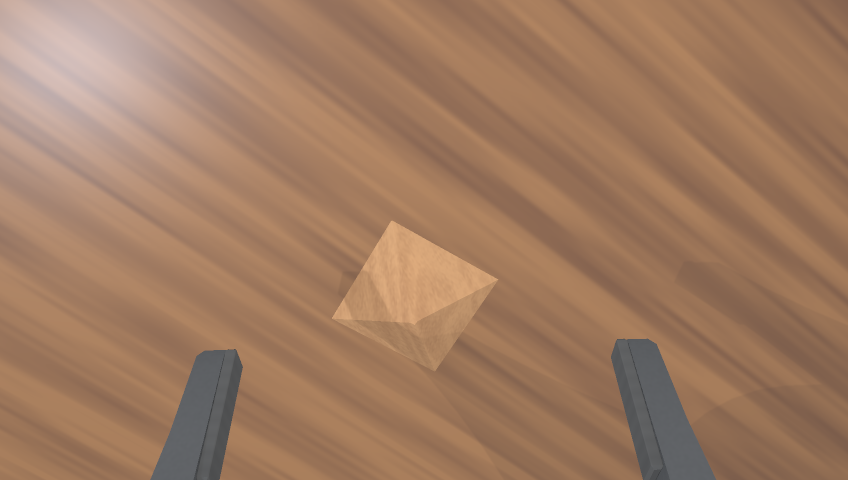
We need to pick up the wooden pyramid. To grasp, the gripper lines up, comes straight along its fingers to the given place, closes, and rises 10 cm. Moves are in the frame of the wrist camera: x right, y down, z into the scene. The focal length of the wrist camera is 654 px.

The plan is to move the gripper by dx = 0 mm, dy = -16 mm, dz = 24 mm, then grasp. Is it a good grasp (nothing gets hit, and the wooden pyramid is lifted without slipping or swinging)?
No

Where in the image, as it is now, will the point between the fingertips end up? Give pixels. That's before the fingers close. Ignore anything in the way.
(427, 262)
